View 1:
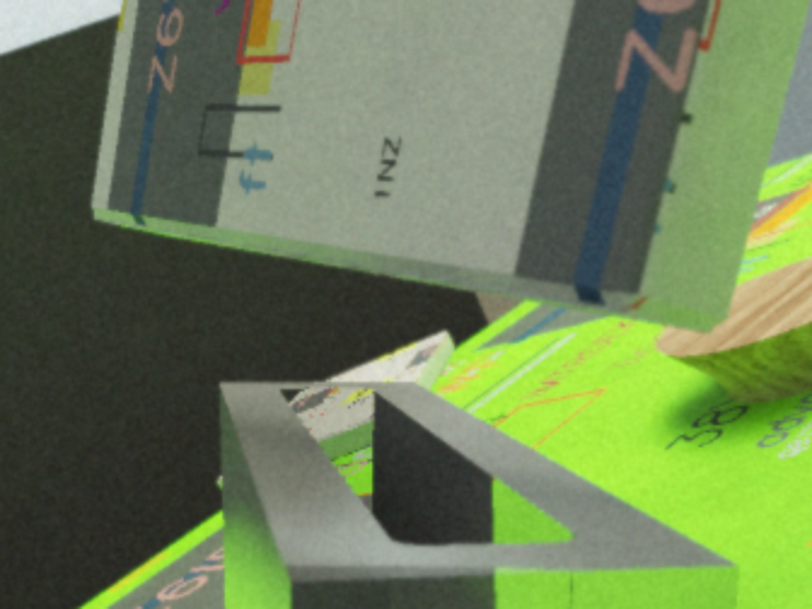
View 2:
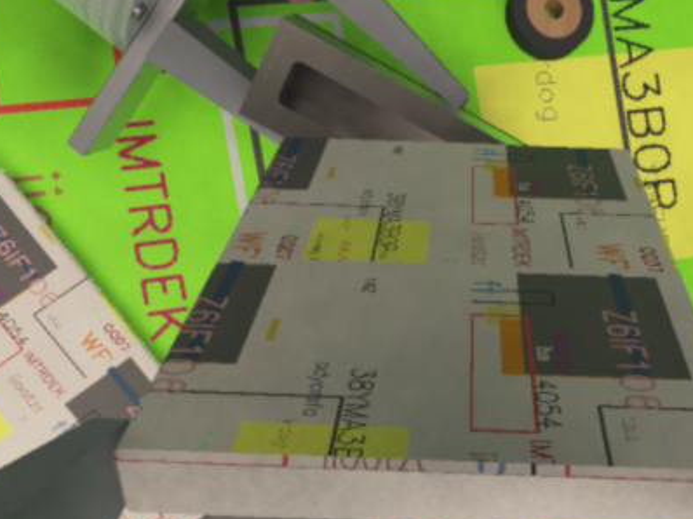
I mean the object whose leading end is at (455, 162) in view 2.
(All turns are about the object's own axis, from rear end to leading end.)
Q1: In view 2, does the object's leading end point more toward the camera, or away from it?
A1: Away

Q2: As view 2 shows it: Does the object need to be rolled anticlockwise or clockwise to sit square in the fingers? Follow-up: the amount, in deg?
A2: Anticlockwise, 0.2 deg
